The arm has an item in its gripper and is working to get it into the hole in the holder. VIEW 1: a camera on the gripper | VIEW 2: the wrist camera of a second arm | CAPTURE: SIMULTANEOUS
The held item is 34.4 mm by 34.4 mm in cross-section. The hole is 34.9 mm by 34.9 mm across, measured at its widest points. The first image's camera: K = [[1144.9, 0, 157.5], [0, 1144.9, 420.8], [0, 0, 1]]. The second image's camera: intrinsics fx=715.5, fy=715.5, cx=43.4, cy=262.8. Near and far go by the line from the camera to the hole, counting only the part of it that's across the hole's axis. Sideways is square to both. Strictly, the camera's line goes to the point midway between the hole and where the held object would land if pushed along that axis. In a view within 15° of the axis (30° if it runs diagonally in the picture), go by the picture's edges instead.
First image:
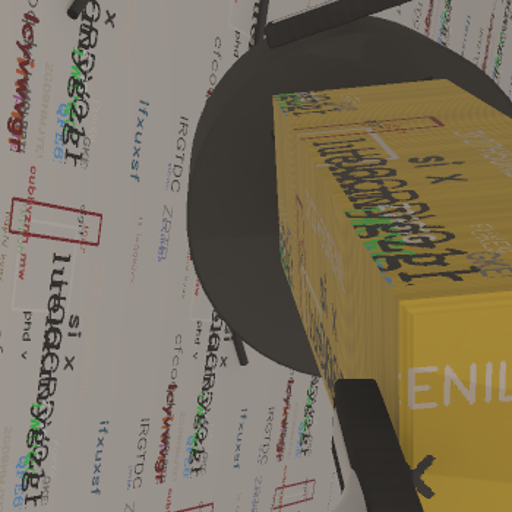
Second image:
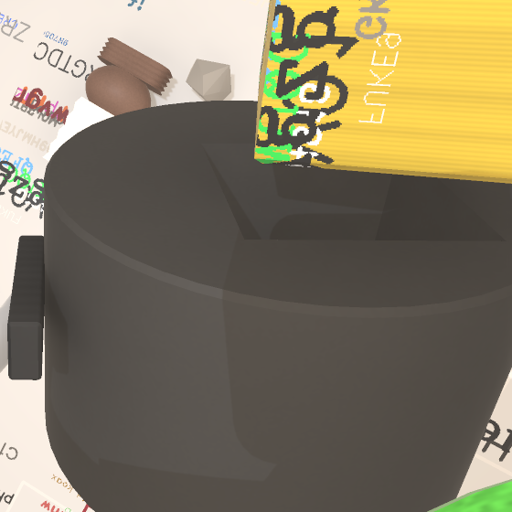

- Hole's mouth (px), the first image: (371, 183)
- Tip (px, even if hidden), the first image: (359, 171)
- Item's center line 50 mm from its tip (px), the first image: (408, 236)
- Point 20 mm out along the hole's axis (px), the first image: (385, 204)
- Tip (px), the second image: (373, 127)
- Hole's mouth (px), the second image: (332, 185)
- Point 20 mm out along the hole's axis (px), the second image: (361, 55)
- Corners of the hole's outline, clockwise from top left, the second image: (201, 143), (400, 144), (506, 241), (244, 239)
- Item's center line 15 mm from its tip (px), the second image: (396, 27)
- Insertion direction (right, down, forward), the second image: [0.00, 0.86, 0.51]
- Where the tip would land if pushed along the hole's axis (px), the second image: (360, 179)
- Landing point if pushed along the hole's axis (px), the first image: (354, 163)
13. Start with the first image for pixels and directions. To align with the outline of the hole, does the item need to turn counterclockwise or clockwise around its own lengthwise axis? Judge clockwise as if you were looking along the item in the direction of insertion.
Counterclockwise
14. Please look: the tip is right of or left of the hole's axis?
Left
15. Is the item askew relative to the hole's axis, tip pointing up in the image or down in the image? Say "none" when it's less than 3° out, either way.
none
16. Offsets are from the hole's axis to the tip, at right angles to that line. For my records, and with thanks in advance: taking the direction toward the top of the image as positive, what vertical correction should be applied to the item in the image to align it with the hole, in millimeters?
-4.1 mm
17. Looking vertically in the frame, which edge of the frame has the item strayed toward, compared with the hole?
The top edge
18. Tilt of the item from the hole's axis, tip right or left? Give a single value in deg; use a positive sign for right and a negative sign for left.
-3
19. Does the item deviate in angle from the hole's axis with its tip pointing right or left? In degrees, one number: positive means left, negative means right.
3
